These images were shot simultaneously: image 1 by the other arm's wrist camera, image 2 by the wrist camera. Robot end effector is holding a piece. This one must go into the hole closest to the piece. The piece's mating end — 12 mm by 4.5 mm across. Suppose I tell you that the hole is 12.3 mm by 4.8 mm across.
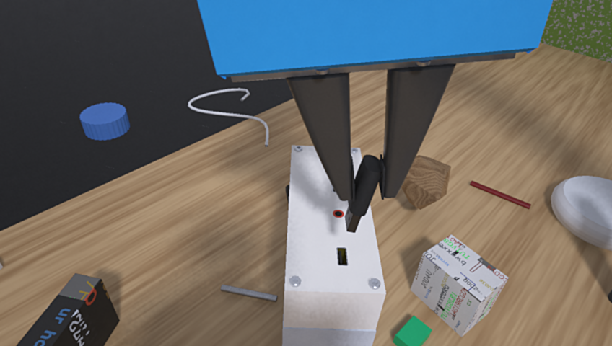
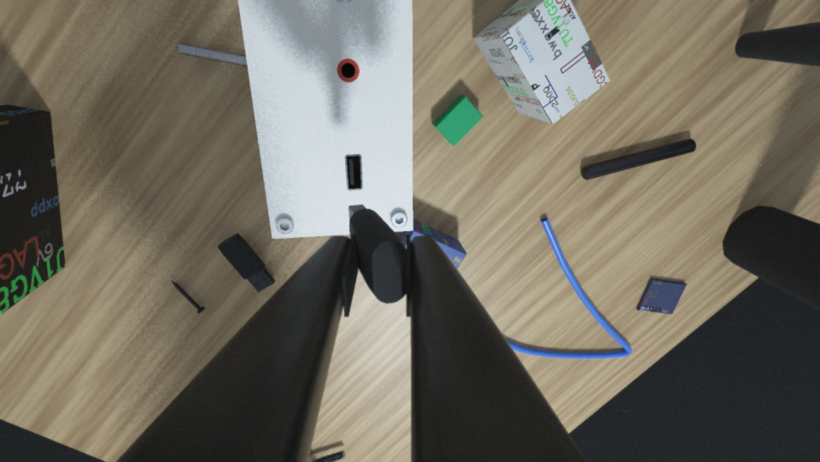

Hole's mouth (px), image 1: [342, 256]
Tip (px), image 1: [349, 224]
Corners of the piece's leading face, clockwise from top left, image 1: [344, 216], [352, 217], [355, 233], [346, 232]
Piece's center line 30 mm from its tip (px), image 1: [367, 177]
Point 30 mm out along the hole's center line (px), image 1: [348, 219]
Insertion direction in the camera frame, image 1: [-0.05, 0.78, 0.63]
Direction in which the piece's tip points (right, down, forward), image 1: [-0.22, 0.81, 0.55]
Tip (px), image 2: [357, 224]
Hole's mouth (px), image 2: [354, 172]
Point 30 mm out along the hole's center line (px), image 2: [355, 198]
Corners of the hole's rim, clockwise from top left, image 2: [346, 156], [359, 155], [361, 188], [348, 189]
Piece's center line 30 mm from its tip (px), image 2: [381, 259]
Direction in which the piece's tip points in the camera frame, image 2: [-0.31, -0.29, 0.91]
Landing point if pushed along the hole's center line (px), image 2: [354, 191]
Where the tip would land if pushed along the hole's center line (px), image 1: [342, 266]
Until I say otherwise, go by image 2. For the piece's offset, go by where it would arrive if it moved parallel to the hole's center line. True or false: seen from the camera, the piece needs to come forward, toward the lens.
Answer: True
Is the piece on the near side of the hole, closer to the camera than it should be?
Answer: No
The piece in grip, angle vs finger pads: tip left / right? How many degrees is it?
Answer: Left, 18 deg
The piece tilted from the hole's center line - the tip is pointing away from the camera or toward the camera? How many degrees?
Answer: Away, 5 deg
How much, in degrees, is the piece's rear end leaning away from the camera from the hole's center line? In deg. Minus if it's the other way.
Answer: -5
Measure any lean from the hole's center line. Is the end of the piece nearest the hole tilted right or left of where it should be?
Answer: left
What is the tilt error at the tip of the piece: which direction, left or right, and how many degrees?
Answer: Left, 10°
